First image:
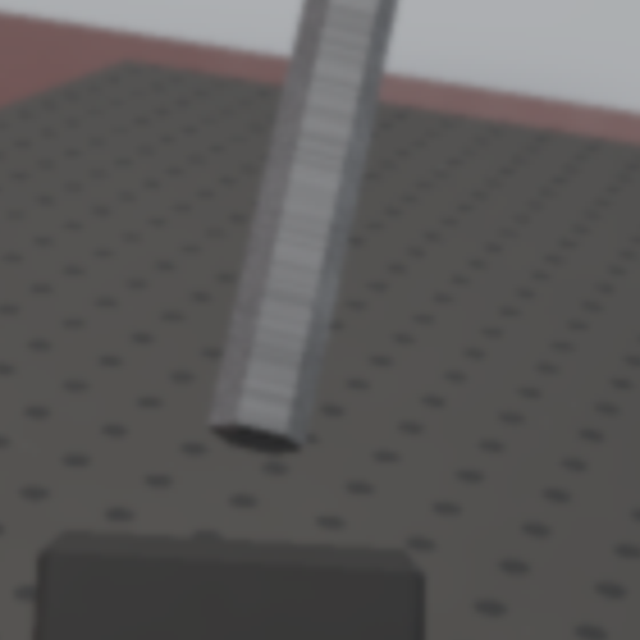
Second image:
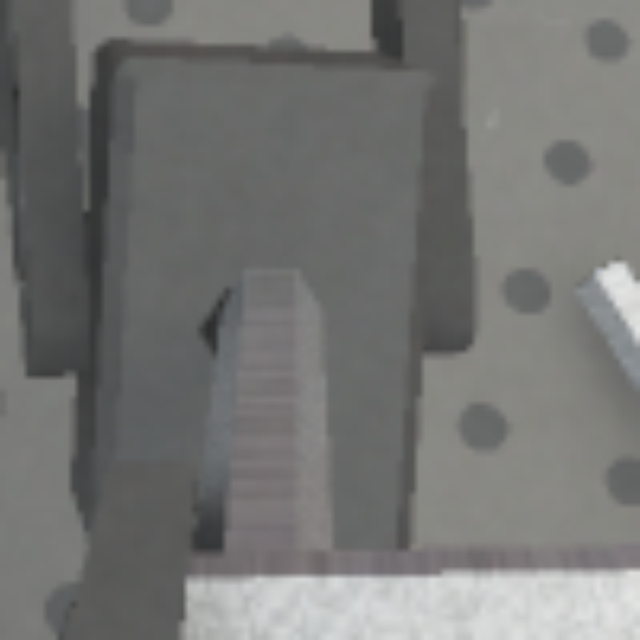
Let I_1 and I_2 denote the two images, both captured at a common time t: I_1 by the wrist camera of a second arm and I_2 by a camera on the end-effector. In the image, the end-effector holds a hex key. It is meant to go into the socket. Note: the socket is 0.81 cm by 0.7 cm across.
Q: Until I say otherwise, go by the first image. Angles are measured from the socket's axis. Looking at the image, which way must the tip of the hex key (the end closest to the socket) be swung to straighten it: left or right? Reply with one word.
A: right
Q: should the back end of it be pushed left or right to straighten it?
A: left
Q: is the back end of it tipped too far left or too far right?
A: right
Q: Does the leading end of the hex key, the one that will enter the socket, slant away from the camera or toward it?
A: toward
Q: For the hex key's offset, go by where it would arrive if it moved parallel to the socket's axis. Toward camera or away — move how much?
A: 3.5 mm away from the camera.
